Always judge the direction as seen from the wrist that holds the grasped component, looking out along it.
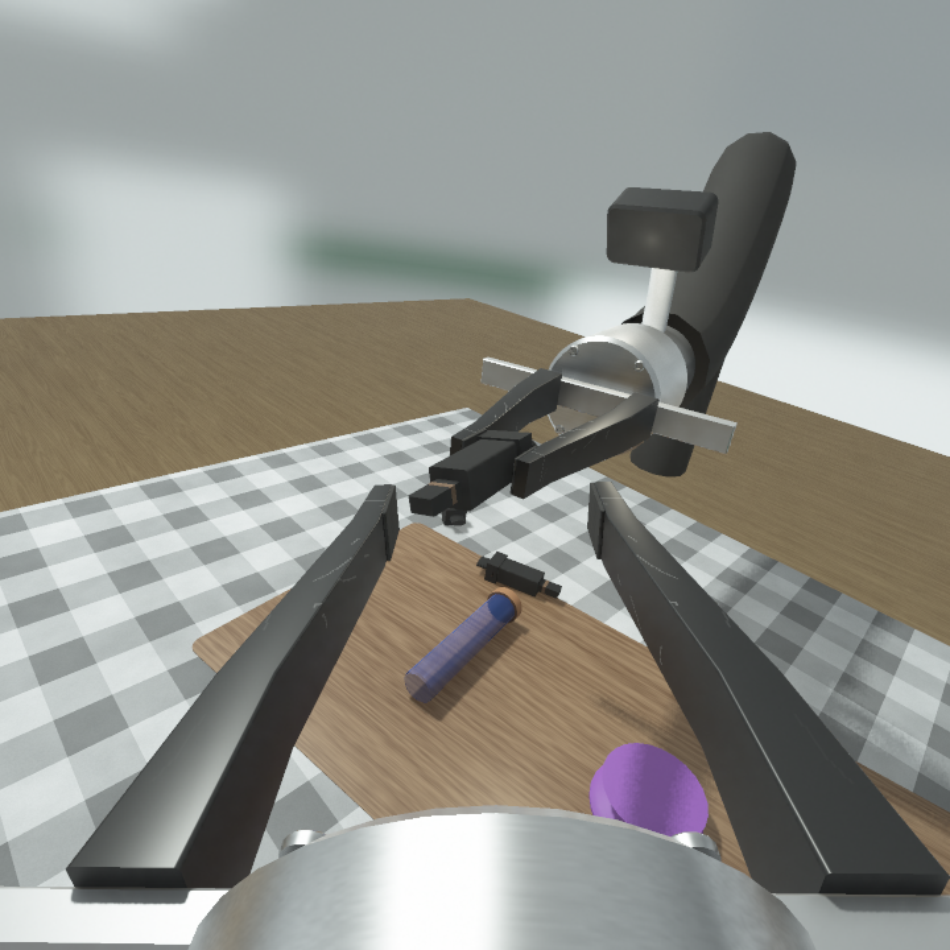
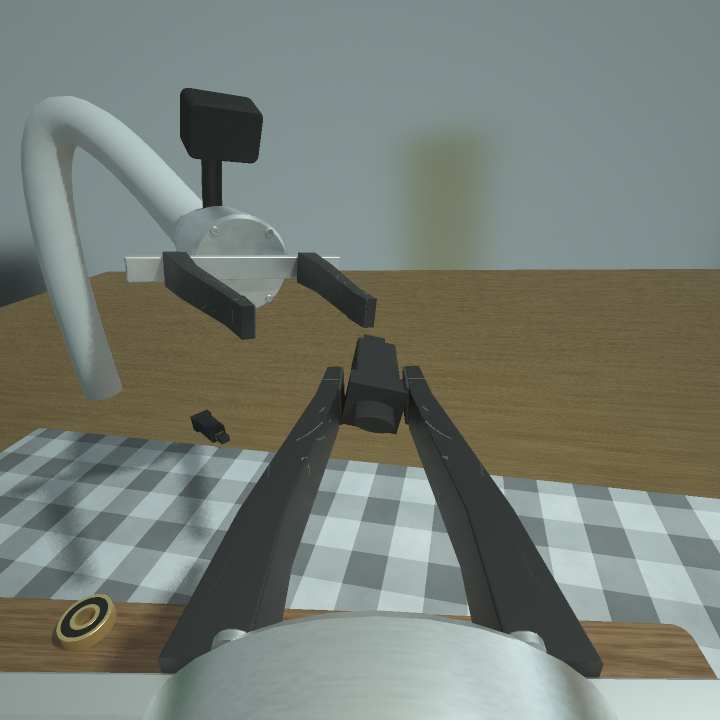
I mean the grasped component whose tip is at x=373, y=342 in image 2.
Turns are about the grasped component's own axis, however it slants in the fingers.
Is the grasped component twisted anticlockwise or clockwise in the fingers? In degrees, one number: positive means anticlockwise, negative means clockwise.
-13.8

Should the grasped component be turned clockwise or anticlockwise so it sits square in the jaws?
anticlockwise
